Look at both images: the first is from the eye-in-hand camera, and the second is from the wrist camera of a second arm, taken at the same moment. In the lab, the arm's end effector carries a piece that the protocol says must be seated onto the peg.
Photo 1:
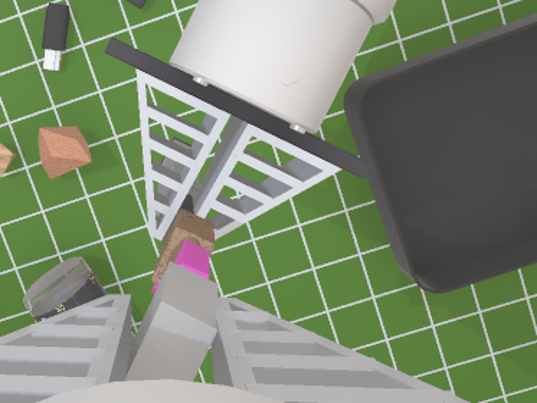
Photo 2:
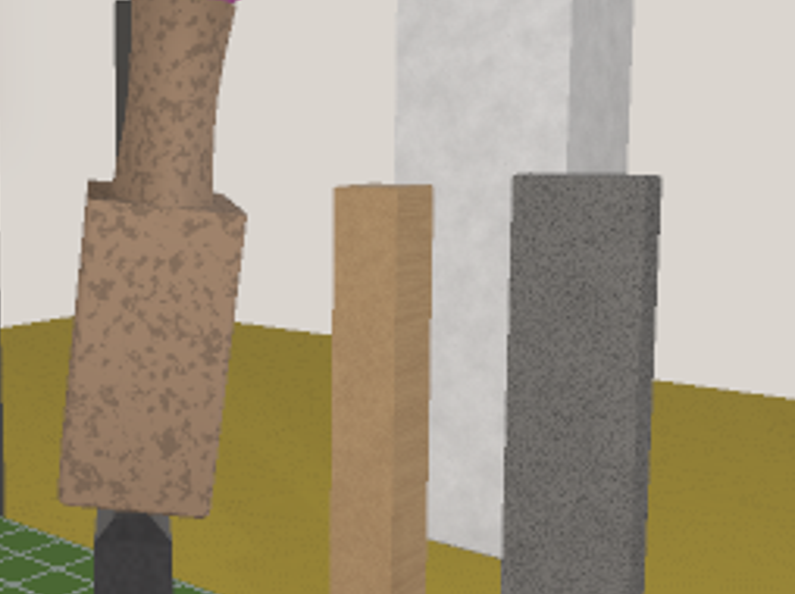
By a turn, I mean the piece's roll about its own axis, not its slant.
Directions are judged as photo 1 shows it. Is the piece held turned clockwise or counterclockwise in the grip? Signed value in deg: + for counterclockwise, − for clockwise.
-24
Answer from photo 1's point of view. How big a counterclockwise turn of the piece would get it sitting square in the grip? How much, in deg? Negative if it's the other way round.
24
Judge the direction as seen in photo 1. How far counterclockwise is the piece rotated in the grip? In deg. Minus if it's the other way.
-24
